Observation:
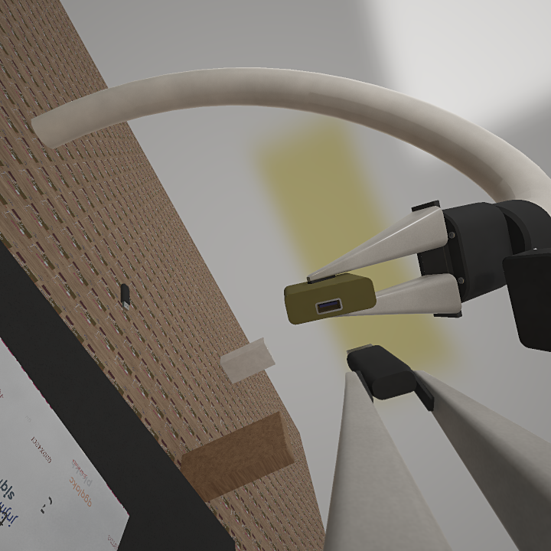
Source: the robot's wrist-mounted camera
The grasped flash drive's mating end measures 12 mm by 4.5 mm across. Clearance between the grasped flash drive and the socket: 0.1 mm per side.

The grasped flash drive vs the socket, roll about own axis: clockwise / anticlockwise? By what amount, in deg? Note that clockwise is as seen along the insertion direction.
3° anticlockwise
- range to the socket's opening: 19.4 cm
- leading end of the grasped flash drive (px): [359, 351]
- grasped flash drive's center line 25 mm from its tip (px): [373, 365]
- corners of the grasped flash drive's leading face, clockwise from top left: [346, 350], [371, 343], [373, 352], [348, 359]
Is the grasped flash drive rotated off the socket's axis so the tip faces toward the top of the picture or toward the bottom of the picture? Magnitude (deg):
3° down
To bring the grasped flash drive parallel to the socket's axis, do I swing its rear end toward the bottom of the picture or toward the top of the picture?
down
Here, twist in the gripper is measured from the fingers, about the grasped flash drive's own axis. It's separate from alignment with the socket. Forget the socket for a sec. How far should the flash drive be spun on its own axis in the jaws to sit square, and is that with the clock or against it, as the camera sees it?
15 degrees with the clock
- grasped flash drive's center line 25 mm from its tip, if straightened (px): [373, 368]
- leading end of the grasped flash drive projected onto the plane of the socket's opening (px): [349, 338]
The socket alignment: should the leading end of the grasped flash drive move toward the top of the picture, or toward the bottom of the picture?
up
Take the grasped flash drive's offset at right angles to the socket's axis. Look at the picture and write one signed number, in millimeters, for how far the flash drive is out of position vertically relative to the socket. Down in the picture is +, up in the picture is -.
+17.4 mm
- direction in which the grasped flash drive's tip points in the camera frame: [0.02, 0.00, 1.00]
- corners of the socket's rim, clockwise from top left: [316, 304], [339, 299], [341, 308], [318, 313]
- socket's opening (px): [328, 306]
